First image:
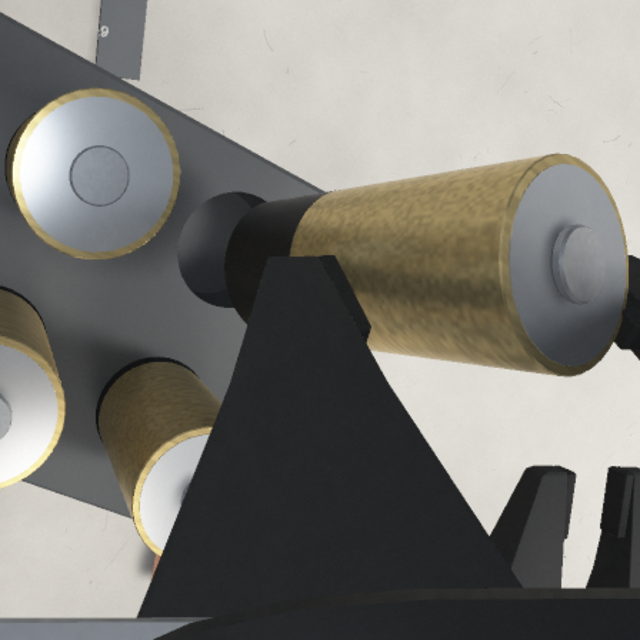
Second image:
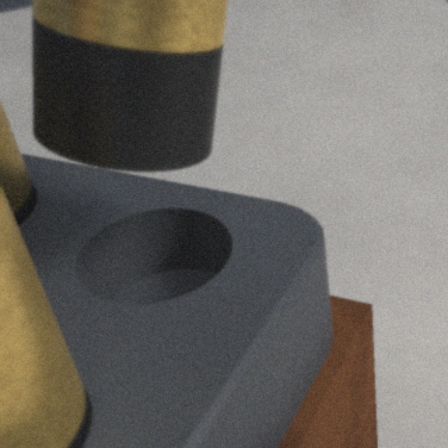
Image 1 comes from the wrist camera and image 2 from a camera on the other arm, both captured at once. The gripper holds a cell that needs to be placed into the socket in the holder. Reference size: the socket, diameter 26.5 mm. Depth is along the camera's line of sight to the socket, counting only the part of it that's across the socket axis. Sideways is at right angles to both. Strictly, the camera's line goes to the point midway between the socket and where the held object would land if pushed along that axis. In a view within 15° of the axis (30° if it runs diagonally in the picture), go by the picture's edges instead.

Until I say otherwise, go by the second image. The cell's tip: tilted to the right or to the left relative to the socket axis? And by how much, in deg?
Left, 17°

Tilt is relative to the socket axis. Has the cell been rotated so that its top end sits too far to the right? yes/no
yes

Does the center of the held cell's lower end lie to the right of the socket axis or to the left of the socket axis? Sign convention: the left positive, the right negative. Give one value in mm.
0

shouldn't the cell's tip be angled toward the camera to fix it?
no

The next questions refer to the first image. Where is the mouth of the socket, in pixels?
(233, 250)

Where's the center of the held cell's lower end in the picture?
(279, 269)

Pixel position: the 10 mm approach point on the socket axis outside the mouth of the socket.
(252, 258)

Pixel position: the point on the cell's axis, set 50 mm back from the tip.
(572, 264)

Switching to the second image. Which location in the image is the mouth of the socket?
(155, 252)

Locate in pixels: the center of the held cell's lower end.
(125, 140)

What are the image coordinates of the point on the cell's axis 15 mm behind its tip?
(130, 42)

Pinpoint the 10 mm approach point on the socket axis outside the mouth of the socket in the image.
(142, 204)

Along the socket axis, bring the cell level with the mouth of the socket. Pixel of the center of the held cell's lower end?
(156, 252)

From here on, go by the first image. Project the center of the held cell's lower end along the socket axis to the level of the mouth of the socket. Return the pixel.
(234, 250)
